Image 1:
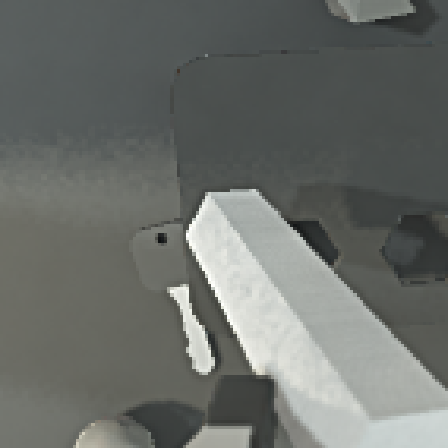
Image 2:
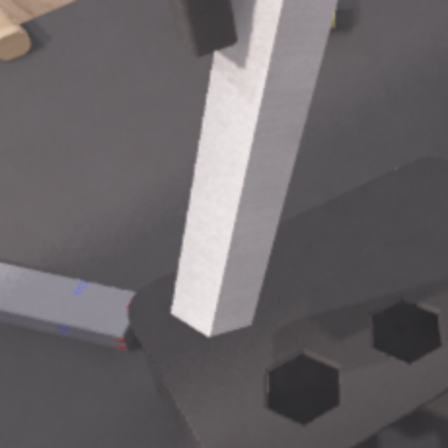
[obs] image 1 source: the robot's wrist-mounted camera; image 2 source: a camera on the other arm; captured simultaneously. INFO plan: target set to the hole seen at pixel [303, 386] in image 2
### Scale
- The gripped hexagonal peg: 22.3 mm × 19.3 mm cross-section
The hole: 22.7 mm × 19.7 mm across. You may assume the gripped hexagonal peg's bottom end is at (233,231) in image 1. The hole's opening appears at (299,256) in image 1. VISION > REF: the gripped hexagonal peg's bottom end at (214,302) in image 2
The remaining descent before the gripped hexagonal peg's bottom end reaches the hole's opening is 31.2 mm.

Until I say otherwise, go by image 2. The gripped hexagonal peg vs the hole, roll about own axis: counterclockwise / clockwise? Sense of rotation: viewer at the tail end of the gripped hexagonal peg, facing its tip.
Clockwise
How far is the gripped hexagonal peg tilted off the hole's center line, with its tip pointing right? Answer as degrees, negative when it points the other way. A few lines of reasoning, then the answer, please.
Tip at (214,302)
50 mm back along its center line: (247,148)
If it were straight, that would be at (184,160)
The difference has a component of 63.8 px right
At about 4.91 px/mm, that's 63.8 / 4.91 = 13.0 mm
Its tail end leans asin(13.0 / 50) = 15° that way, so its tip points left
Final answer: -15
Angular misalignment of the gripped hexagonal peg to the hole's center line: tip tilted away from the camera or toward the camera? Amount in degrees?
Toward, 4 degrees
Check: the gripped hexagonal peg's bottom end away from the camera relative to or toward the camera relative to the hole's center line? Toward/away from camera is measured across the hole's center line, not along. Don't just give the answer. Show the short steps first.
Image 2: tip at (214,302), hole at (303,386)
Image 1: tip at (233,231), hole at (299,256)
Let g be the gap along the axis, d the offset away from image 2's camera, and s the offset to the right in image 2
s ≈ -19.7 mm
In image 2 it looks 23.1 mm out along the axis: 0.5 g + 0.86 d + 0.07 s = 23.1
In image 1 it looks -6.1 mm out along the axis: 0.3 g - 0.91 d + 0.31 s = -6.1
Solving: g = 31.3 mm, d = 10.3 mm
Final answer: Away
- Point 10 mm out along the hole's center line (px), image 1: (299,268)
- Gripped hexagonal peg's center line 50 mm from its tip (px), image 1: (287,308)
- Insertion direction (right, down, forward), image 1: [-0.04, -0.24, 0.97]
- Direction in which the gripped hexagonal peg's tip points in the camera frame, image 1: [-0.31, -0.26, 0.92]
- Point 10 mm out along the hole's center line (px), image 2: (302,367)
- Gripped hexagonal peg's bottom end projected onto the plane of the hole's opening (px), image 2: (227,366)
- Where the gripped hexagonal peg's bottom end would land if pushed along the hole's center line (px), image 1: (241,200)
